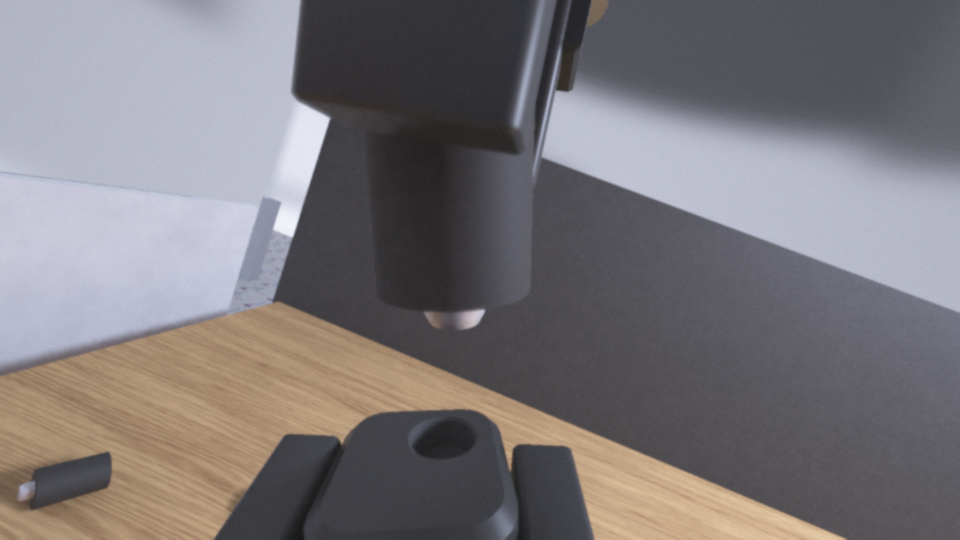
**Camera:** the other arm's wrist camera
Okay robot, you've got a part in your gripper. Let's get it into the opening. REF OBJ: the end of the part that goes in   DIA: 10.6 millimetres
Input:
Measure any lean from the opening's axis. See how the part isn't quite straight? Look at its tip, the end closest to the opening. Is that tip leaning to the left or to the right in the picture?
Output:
Right
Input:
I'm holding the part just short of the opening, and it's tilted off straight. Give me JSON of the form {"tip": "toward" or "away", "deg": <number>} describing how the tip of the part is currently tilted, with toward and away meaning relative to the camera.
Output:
{"tip": "away", "deg": 5}
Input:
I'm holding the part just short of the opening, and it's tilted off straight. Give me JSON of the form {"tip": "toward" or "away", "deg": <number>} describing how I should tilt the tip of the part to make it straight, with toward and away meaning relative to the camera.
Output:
{"tip": "toward", "deg": 5}
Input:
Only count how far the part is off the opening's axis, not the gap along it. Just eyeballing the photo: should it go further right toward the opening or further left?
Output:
It should go further left.
